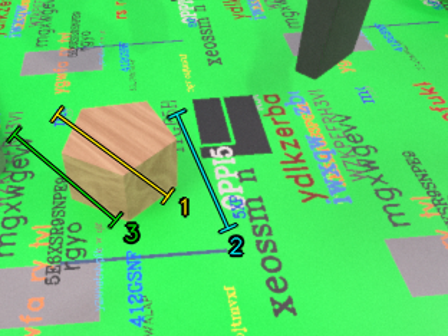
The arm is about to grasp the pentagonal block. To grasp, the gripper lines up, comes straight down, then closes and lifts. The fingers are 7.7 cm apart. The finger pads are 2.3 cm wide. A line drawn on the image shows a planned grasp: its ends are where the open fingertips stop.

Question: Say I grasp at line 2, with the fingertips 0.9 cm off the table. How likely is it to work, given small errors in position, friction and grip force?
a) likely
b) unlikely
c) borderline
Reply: b
